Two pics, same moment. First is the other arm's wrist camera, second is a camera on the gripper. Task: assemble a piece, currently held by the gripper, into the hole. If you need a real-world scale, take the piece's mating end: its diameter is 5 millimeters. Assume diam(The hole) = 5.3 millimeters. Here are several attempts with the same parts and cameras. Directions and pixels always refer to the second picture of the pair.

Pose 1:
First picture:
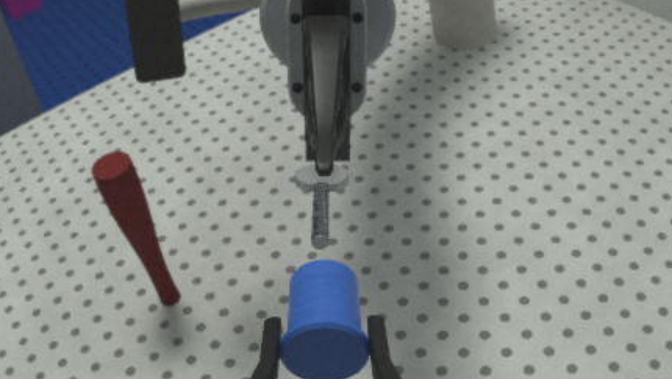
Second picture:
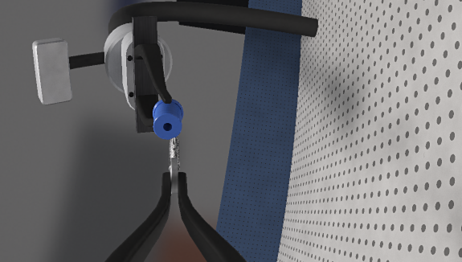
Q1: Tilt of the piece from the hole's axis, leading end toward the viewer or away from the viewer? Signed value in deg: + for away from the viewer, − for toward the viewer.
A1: -1
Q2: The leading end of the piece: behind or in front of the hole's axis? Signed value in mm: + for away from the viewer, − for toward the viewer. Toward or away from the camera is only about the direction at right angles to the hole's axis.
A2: -1
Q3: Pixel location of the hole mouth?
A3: (167,126)

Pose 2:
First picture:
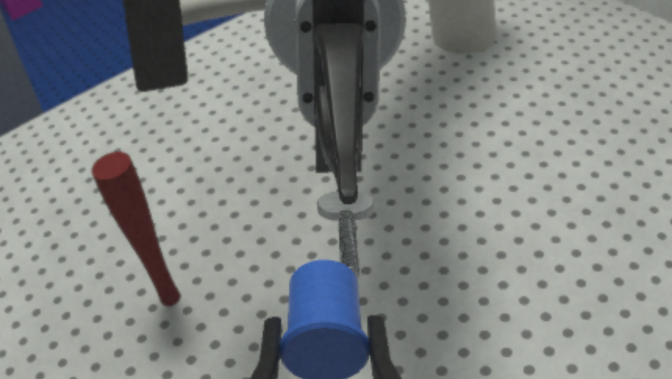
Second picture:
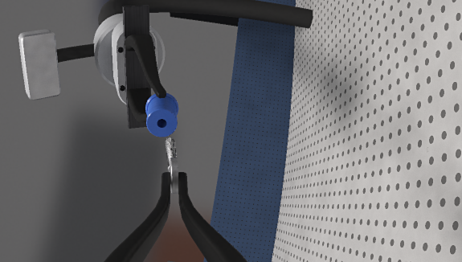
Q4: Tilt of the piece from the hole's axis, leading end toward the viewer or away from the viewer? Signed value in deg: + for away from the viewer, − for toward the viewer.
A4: 0
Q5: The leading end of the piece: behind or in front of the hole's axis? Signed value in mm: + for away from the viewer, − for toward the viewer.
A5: 7
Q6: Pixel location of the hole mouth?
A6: (161,123)

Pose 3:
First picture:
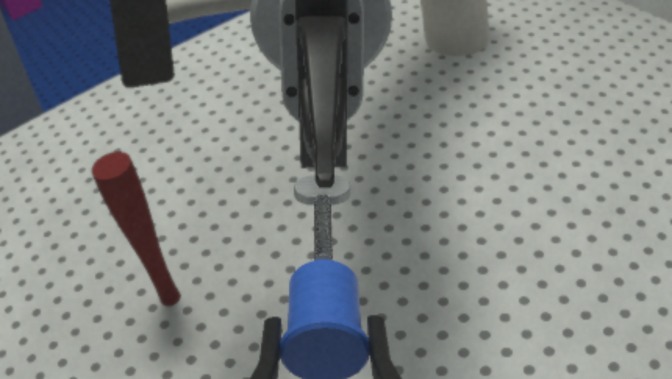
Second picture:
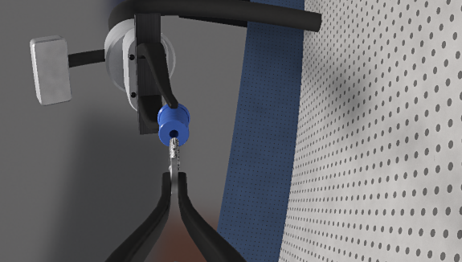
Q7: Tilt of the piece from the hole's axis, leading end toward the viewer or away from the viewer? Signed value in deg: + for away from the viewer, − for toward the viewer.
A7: 0
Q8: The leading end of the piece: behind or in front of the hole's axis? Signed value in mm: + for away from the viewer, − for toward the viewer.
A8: 0
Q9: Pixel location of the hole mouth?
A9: (173,134)

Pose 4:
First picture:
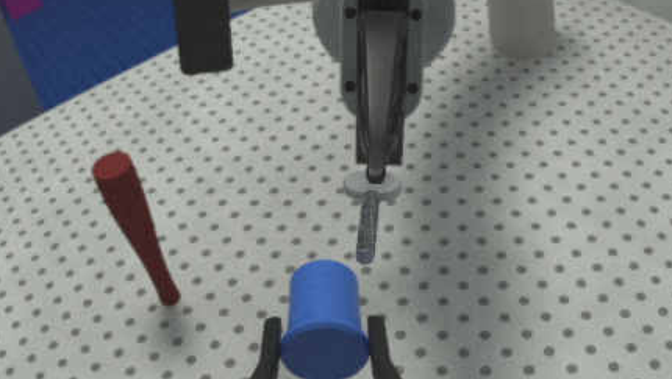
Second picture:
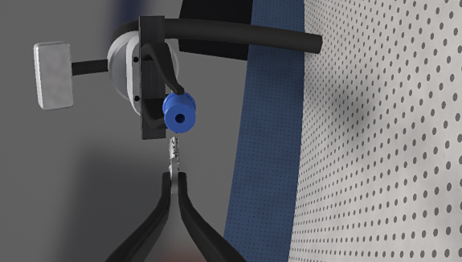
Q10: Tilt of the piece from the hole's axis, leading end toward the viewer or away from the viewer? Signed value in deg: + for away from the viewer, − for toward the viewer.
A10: -7
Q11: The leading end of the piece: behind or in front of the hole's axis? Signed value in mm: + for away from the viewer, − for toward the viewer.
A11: 10
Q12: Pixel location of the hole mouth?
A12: (180,118)

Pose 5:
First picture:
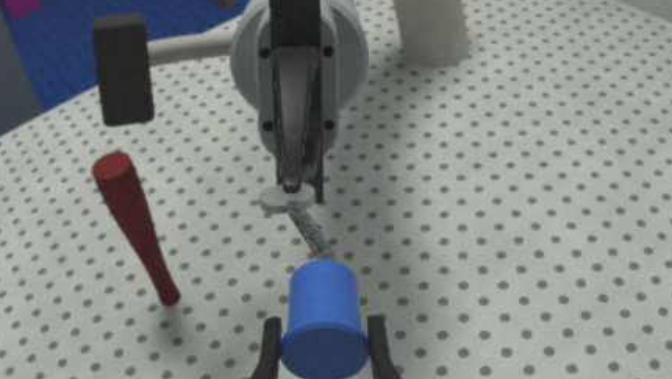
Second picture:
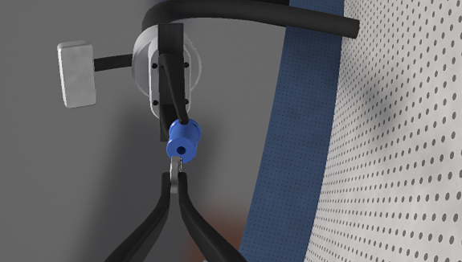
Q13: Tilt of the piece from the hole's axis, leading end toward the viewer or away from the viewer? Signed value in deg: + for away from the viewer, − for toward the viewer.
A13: 21
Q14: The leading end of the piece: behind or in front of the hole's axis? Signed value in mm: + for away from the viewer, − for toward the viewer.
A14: 1
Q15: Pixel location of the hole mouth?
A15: (181,150)

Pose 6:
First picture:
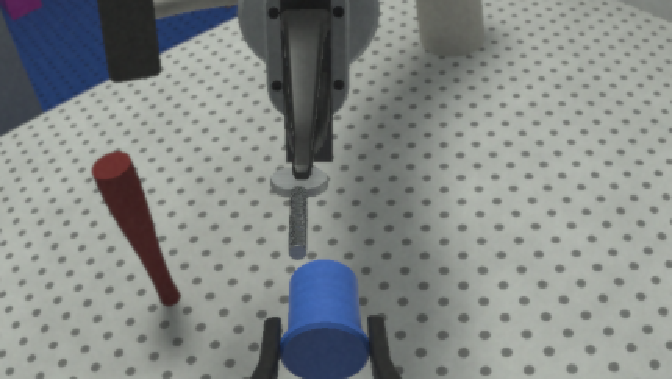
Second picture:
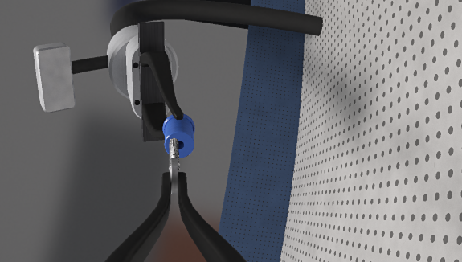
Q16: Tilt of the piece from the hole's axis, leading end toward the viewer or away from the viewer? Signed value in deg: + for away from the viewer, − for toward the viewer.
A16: 0
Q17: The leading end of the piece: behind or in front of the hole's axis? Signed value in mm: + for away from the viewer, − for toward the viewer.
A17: -7
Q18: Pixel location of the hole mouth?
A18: (179,145)
